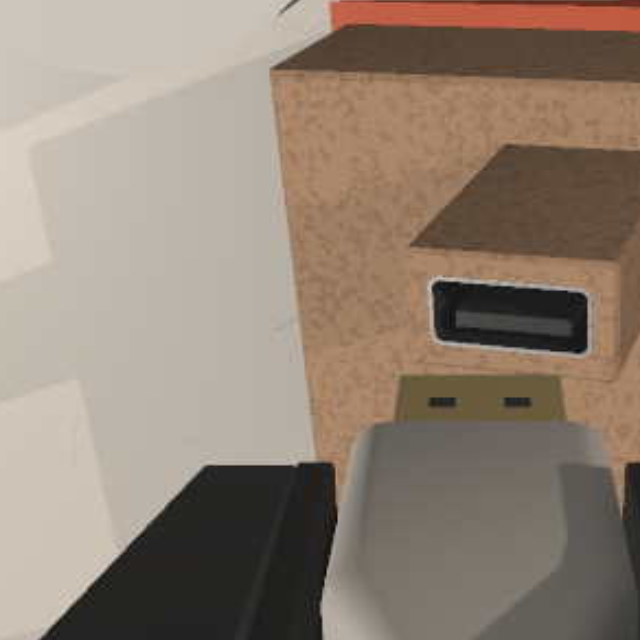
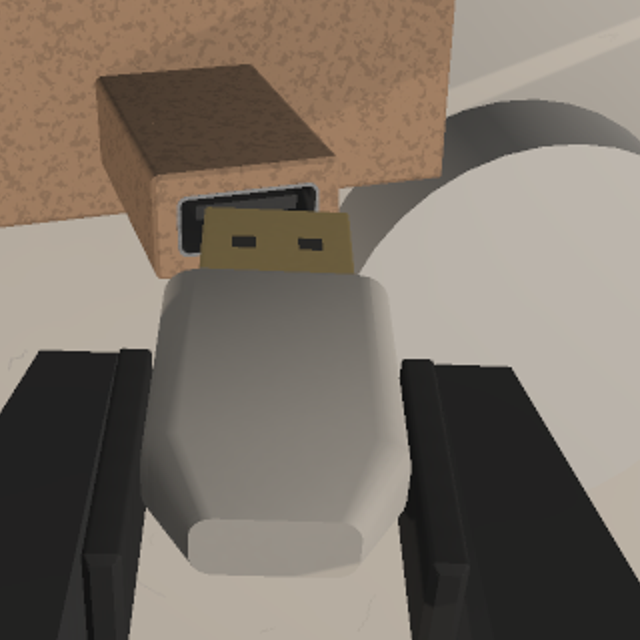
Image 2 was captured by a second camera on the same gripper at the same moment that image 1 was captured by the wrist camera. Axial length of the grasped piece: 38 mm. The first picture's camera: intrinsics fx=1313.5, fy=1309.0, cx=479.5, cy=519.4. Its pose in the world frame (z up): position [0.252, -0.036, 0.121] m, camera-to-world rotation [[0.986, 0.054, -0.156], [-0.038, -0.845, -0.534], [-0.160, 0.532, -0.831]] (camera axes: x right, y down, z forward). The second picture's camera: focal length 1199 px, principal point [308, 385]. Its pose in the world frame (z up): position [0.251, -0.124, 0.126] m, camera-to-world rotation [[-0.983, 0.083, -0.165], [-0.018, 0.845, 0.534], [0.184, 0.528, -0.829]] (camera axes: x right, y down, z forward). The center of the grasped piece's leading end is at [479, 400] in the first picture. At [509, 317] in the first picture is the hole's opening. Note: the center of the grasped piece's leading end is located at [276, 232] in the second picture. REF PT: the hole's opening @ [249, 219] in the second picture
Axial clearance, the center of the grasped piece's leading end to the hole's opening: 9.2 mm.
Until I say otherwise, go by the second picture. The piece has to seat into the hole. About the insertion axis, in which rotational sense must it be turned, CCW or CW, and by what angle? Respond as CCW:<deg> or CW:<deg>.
CCW:2

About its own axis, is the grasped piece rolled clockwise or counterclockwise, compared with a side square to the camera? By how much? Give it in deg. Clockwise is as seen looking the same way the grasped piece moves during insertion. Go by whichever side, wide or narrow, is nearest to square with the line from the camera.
2 degrees clockwise

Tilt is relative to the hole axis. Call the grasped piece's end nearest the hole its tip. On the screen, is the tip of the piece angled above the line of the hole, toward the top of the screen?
Yes

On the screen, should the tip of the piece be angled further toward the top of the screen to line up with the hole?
No

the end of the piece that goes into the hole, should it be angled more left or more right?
left

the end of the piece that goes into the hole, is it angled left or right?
right

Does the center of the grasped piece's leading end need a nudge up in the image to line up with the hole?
no

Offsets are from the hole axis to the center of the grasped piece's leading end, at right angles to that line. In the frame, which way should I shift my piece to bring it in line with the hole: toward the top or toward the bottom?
bottom
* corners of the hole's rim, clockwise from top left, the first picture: [431, 279], [588, 292], [587, 354], [435, 340]
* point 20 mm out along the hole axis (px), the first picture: [428, 434]
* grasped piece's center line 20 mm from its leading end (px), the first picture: [479, 525]
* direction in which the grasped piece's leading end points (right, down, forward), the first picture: [0.00, -0.47, 0.88]
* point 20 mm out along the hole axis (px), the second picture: [319, 322]
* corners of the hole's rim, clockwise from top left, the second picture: [180, 200], [315, 185], [314, 237], [182, 254]
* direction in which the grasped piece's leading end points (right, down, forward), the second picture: [-0.02, -0.60, 0.80]
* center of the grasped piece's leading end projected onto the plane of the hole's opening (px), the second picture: [246, 190]
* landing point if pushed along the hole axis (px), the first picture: [513, 350]
